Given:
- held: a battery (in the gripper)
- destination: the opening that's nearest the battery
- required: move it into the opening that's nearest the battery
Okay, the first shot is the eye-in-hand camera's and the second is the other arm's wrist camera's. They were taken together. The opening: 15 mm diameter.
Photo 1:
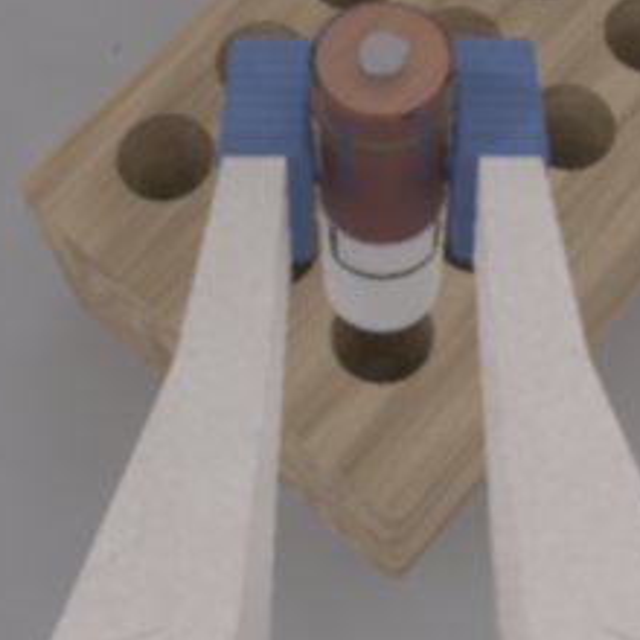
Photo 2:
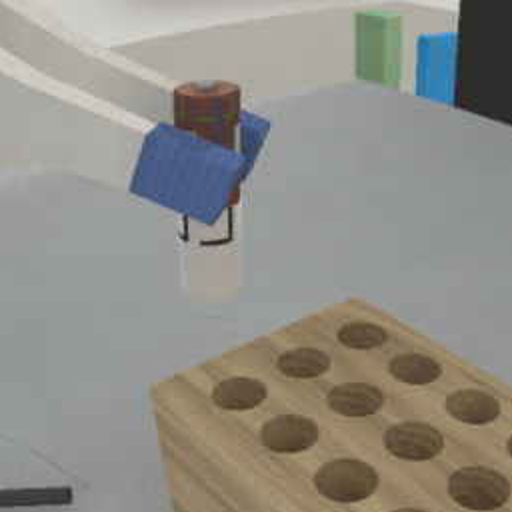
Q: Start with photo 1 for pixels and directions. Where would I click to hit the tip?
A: (382, 278)
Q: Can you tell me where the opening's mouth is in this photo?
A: (382, 333)
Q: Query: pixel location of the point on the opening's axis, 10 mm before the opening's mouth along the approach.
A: (381, 309)
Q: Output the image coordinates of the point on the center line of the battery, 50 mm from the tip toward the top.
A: (382, 58)
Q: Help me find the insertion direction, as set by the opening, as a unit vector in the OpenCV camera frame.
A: [0.01, 0.49, 0.87]
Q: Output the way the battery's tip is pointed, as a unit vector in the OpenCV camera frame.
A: [0.00, 0.54, 0.84]
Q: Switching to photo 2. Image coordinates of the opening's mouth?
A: (239, 393)
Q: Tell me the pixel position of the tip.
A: (211, 286)
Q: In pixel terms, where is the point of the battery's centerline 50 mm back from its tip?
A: (206, 88)
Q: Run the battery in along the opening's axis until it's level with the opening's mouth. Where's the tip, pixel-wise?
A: (223, 392)
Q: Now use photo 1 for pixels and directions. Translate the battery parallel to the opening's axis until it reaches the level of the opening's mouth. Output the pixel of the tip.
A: (385, 363)
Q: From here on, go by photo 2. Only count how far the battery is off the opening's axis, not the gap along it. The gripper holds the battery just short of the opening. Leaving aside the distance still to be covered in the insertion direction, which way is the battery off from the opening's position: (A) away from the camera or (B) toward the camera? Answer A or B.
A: A
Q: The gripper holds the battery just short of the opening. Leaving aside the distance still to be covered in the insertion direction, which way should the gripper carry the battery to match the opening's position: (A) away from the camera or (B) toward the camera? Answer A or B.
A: B
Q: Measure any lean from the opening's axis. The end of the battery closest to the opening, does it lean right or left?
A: It leans left.
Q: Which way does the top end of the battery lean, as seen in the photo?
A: Right
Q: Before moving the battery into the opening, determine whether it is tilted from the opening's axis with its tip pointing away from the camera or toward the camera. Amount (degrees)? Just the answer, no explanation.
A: away, 2°
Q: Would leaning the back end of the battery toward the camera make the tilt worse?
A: Yes
